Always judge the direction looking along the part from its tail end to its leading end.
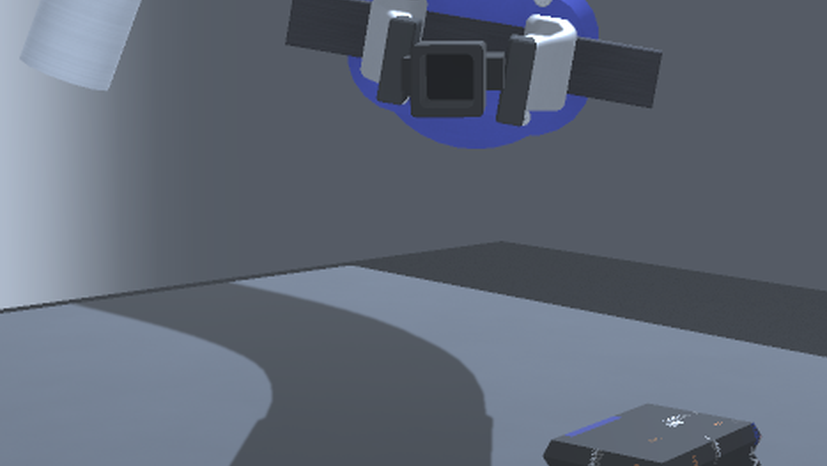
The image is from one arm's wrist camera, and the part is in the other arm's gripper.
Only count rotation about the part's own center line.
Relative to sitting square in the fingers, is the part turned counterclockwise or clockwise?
clockwise

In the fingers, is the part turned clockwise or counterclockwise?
clockwise
